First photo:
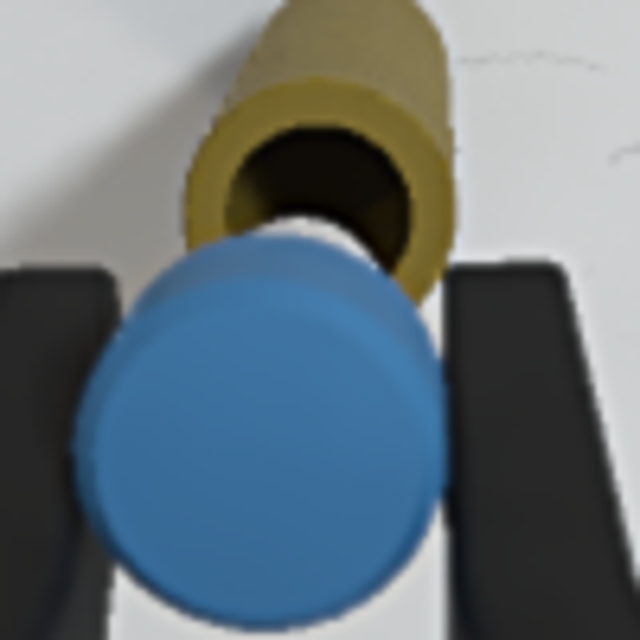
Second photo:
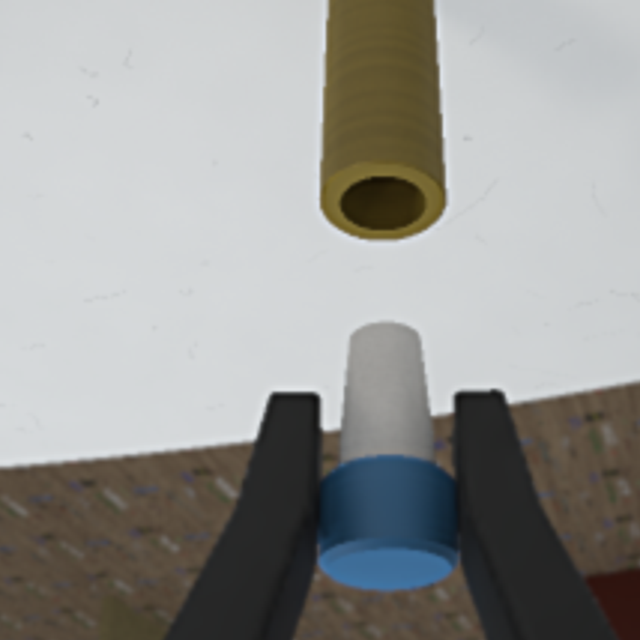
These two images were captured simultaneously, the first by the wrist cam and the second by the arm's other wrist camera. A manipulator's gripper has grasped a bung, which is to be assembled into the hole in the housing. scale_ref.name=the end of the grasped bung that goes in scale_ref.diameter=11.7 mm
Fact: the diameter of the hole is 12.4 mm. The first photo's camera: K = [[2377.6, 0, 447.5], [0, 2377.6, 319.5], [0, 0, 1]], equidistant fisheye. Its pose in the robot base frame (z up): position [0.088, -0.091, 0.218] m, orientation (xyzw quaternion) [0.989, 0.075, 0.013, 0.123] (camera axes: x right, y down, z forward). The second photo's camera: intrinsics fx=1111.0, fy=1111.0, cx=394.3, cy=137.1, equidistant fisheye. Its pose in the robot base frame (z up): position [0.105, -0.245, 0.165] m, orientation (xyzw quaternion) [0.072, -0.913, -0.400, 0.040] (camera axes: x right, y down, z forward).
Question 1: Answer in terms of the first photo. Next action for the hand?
It's lined up and straight, so slide it straight in.
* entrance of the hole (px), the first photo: [318, 216]
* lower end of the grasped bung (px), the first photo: [299, 300]
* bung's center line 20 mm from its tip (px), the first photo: [275, 395]
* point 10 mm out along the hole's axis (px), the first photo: [311, 249]
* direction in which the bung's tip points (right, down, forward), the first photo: [0.00, -0.24, 0.97]
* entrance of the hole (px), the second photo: [383, 204]
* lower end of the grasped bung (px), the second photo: [384, 341]
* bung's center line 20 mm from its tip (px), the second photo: [387, 481]
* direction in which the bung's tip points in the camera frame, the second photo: [-0.02, -0.74, 0.67]
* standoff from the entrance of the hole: 23 mm
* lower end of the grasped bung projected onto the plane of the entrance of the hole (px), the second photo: [383, 204]
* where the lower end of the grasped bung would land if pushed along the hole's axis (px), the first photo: [318, 217]
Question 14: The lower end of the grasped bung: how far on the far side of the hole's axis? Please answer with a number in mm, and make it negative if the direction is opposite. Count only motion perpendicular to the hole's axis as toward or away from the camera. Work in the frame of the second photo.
0
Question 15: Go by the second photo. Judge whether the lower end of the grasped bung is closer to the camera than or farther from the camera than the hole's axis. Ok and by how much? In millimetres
0 mm
